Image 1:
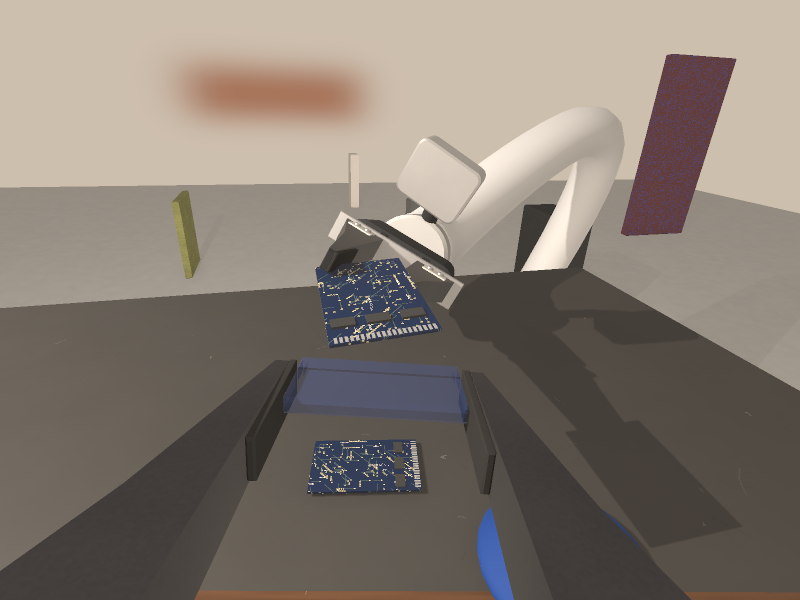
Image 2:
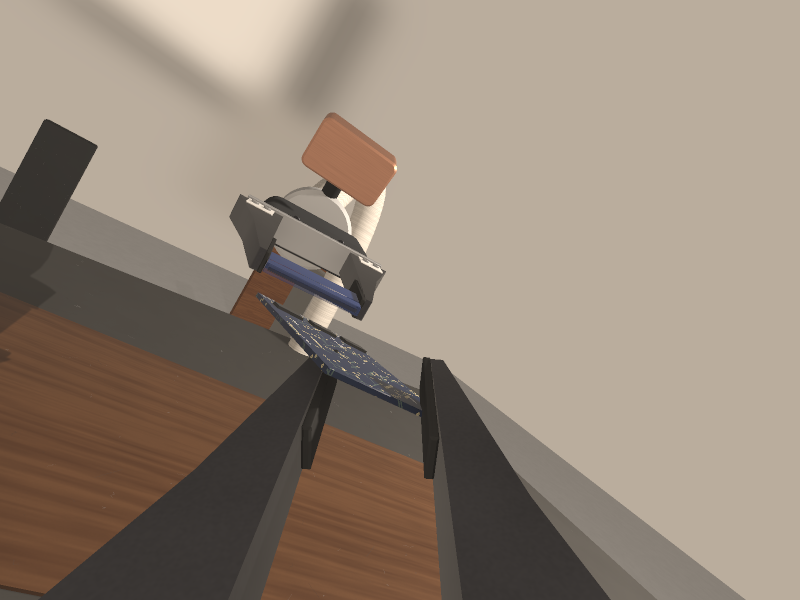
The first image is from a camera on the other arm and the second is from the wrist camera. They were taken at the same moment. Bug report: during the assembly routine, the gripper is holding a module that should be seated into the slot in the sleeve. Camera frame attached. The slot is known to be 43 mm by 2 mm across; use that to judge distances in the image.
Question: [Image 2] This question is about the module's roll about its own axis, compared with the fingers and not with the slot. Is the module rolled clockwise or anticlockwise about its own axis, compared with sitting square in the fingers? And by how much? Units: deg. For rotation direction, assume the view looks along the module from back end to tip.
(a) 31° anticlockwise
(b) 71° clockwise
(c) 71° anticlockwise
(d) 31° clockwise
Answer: d

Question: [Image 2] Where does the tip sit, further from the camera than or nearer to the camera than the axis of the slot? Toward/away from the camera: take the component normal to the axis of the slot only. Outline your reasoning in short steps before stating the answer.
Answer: Image 2: tip at (307, 320), slot at (313, 290)
Image 1: tip at (387, 338), slot at (380, 368)
Let g be the gap along the axis, d the offset away from image 2's camera, and s the offset to the right in image 2
s ≈ -2.7 mm
In image 2 it looks 11.0 mm out along the axis: 0.28 g + 0.96 d + 0.02 s = 11.0
In image 1 it looks 11.1 mm out along the axis: 0.45 g - 0.81 d + 0.39 s = 11.1
Solving: g = 31.3 mm, d = 2.4 mm
So: Further

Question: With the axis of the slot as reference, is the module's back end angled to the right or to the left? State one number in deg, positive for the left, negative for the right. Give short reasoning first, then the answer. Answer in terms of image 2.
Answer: Tip at (307, 320)
50 mm back along its center line: (363, 372)
If it were straight, that would be at (306, 385)
The difference has a component of 57.7 px to the right
At about 3.75 px/mm, that's 57.7 / 3.75 = 15.4 mm
Its back end leans asin(15.4 / 50) = 18° that way, so its tip points to the left
So: -18

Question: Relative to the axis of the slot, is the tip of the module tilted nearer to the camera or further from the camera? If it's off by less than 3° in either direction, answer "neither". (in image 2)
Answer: neither

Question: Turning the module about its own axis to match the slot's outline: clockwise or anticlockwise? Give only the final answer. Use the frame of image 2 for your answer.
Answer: Anticlockwise

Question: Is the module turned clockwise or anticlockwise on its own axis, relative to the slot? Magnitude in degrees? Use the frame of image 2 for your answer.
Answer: Clockwise, 6°
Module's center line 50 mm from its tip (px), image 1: (364, 280)
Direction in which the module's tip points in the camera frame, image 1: [0.24, 0.47, -0.85]
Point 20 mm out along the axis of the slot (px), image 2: (314, 304)
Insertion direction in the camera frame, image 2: [-0.20, -0.30, 0.93]
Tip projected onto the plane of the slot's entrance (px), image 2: (307, 295)
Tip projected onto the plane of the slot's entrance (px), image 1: (384, 378)
